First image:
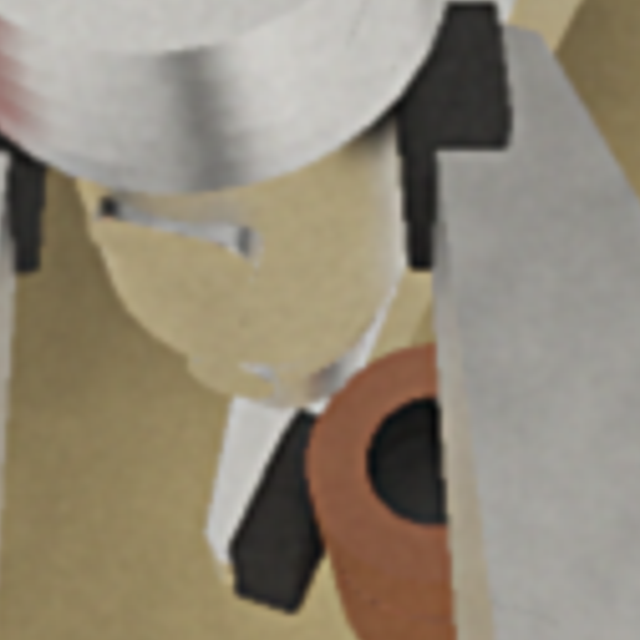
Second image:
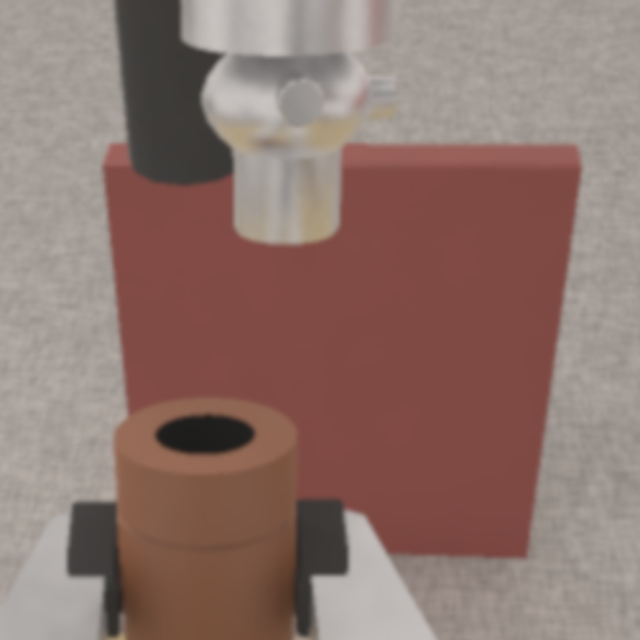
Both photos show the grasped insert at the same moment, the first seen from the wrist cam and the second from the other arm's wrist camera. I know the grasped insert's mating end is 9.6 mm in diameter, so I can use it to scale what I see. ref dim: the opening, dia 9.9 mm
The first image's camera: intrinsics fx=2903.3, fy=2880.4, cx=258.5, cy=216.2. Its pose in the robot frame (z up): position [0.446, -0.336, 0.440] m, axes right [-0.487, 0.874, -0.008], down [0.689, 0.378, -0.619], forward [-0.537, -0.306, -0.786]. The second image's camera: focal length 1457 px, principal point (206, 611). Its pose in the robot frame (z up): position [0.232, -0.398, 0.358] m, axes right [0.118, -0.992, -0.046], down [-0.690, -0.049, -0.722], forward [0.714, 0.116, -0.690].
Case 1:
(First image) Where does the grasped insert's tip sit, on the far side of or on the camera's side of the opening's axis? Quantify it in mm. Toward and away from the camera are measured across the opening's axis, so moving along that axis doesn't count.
1.9 mm to the far side
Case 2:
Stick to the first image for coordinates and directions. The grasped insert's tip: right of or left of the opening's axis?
left
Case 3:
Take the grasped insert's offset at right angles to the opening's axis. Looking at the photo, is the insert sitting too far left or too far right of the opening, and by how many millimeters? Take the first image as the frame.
Too far left, 8.0 mm
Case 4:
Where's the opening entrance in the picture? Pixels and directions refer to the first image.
(436, 460)
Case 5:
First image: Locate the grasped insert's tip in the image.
(288, 343)
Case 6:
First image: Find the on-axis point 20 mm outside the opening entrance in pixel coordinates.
(417, 340)
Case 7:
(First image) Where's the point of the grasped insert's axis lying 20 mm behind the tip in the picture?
(252, 199)
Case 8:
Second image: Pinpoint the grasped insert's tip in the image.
(286, 228)
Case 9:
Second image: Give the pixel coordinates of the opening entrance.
(205, 434)
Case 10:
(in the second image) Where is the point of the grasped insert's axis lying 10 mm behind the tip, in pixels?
(287, 116)
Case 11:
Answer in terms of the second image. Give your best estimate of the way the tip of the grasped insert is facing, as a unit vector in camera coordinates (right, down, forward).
[0.02, 0.85, 0.52]
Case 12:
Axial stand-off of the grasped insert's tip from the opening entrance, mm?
19.2 mm
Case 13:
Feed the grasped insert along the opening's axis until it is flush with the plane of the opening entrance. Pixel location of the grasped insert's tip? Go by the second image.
(284, 422)
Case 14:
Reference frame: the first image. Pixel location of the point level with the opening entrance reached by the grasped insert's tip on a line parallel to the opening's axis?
(317, 458)
